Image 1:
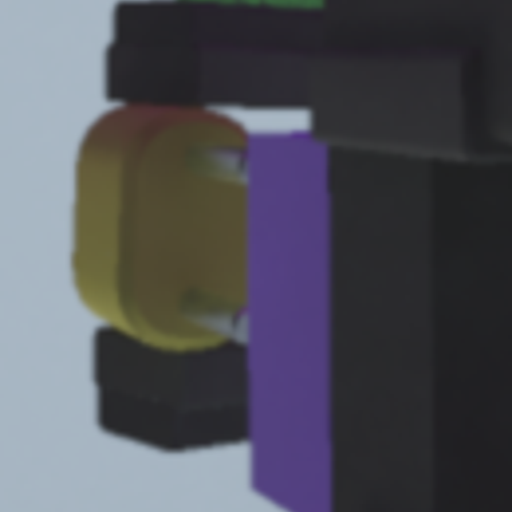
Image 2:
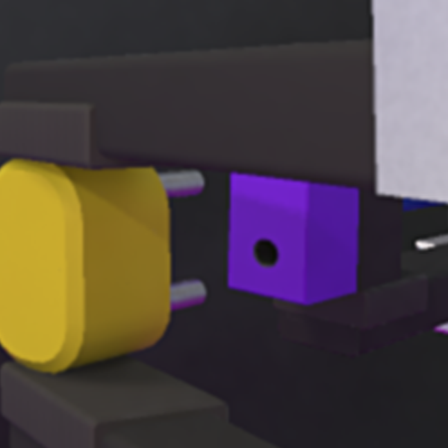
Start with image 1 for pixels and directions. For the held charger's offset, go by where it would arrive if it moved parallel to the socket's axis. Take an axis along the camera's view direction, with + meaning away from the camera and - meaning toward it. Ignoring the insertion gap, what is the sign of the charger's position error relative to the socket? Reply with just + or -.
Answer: +
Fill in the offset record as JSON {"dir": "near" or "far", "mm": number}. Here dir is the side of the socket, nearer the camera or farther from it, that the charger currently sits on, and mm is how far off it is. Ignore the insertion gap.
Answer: {"dir": "far", "mm": 3.3}
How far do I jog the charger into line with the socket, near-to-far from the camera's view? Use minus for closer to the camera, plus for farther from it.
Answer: -3.3 mm
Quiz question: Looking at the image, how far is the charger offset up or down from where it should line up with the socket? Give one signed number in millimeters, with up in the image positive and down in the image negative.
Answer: +3.8 mm
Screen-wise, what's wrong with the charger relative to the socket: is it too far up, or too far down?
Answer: It's too far up on the screen.
